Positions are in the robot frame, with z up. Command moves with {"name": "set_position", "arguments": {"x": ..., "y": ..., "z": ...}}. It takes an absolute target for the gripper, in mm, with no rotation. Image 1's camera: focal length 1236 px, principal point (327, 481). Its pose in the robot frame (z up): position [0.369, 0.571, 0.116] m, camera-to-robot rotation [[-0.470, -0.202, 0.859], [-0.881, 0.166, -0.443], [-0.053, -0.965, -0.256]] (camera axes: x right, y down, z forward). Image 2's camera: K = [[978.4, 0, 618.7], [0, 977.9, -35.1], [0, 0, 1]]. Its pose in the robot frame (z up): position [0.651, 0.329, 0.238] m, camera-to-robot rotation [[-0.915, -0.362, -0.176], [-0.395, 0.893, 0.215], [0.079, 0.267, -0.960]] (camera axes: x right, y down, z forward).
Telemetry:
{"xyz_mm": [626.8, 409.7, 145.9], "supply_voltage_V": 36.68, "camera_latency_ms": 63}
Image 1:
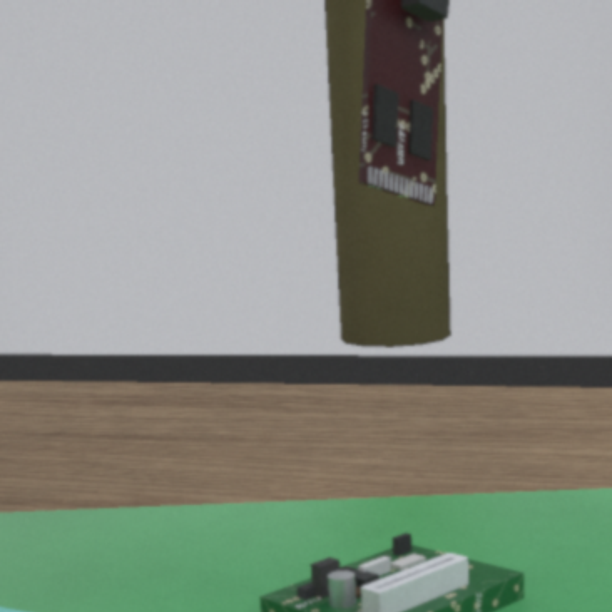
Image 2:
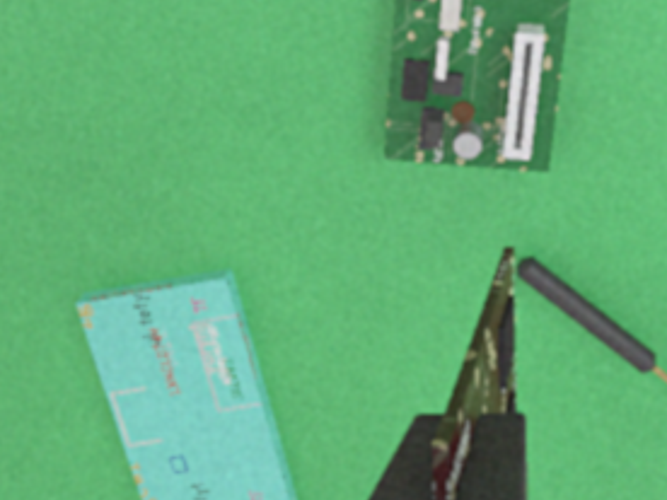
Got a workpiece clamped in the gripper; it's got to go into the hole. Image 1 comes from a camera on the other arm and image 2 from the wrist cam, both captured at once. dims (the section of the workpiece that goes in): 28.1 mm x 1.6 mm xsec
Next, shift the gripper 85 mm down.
{"name": "set_position", "arguments": {"x": 626.8, "y": 409.7, "z": 60.9}}
